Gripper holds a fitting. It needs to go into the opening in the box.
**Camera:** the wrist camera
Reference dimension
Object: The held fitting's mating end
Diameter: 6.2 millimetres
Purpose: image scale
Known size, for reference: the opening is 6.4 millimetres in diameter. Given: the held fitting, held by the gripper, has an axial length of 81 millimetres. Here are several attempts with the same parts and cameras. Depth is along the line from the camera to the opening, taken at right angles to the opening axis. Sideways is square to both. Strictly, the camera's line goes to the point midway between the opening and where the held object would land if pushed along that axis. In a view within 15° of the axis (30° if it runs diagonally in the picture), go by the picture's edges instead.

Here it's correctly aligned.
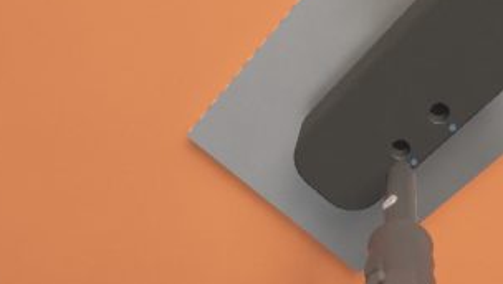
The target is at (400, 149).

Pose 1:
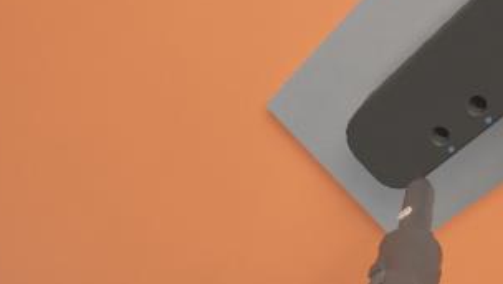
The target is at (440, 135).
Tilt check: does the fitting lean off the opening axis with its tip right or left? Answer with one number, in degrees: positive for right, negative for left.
-6.9

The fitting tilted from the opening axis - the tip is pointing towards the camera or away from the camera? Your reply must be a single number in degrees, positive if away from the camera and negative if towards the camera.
7.5

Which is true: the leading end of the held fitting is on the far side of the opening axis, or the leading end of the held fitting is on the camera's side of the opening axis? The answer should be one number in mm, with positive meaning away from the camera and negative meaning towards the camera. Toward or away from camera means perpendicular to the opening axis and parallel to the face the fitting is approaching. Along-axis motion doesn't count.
1

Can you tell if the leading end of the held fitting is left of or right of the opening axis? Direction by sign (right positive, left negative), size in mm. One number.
2

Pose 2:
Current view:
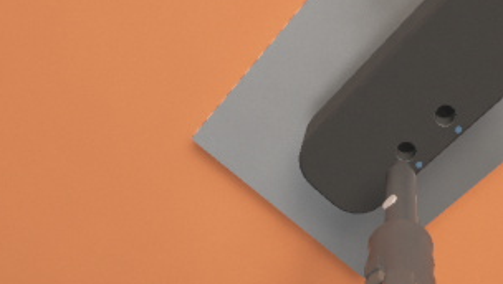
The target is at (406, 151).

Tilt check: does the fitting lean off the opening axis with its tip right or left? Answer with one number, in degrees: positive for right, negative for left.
0.0

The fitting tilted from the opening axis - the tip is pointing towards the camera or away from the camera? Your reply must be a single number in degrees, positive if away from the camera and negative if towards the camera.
-1.0

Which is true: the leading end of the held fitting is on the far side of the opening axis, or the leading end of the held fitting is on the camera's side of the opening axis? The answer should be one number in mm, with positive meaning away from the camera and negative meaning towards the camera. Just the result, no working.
0

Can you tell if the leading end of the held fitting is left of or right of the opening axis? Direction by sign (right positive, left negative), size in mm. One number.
-2

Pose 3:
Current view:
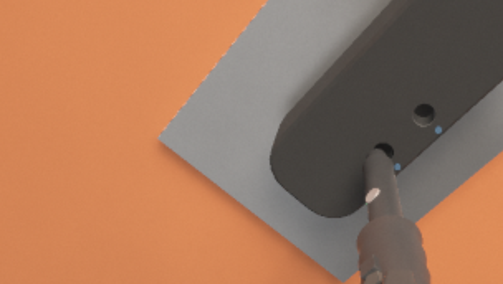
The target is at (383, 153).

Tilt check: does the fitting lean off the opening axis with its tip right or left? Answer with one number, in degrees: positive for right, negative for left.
-6.2

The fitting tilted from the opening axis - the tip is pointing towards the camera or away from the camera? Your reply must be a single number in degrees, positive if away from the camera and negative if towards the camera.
-2.5

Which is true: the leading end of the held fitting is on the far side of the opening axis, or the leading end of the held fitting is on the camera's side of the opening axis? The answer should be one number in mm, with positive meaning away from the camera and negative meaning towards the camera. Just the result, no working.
1

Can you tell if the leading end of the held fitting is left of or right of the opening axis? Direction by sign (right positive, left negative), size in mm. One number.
-2

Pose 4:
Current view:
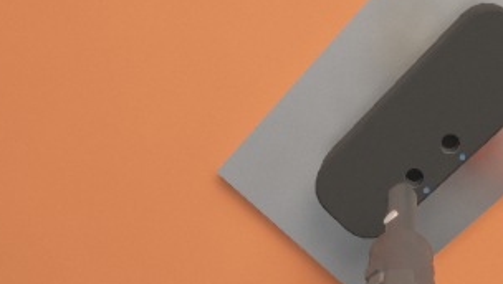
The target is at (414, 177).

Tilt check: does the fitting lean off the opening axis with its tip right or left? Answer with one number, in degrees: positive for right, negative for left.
-0.3

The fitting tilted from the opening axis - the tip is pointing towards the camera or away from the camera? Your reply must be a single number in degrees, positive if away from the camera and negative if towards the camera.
-4.6

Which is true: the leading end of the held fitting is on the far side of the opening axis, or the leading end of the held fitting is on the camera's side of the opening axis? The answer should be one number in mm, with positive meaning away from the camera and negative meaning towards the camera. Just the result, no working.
-3

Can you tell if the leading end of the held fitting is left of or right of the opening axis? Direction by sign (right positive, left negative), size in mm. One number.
-4

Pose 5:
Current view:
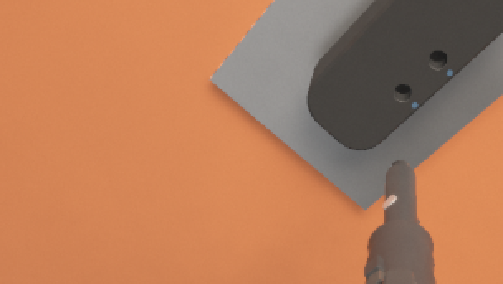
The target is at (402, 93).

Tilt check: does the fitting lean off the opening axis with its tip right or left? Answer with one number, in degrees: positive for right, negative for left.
-0.9

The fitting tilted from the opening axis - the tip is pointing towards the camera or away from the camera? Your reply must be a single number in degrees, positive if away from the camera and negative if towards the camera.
4.0

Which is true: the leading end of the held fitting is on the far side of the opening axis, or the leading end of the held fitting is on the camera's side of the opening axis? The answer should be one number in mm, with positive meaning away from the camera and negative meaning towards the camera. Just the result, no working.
2

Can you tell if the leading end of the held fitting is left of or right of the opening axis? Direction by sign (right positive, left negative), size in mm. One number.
0

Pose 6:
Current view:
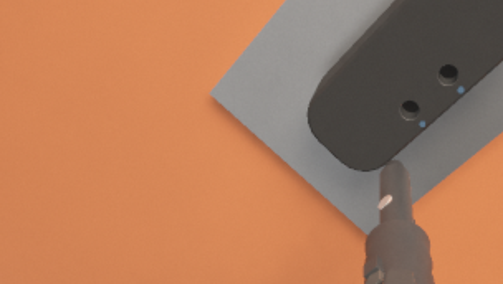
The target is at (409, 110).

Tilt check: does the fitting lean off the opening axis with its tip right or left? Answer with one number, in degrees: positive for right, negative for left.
-6.3

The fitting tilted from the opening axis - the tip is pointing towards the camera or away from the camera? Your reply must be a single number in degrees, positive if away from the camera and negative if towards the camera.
1.2

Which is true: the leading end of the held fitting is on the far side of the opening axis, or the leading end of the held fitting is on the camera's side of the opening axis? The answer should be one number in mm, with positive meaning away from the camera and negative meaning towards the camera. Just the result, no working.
7

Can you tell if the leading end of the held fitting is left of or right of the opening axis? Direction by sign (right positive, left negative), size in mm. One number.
-1

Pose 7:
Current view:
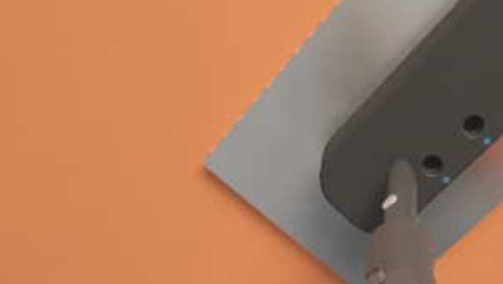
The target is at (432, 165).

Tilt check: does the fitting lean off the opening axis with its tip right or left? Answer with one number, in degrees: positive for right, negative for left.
5.1

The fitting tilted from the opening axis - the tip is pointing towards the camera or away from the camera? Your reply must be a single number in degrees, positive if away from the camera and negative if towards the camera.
-6.9

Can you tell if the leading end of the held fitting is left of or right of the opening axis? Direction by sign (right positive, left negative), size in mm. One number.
-10
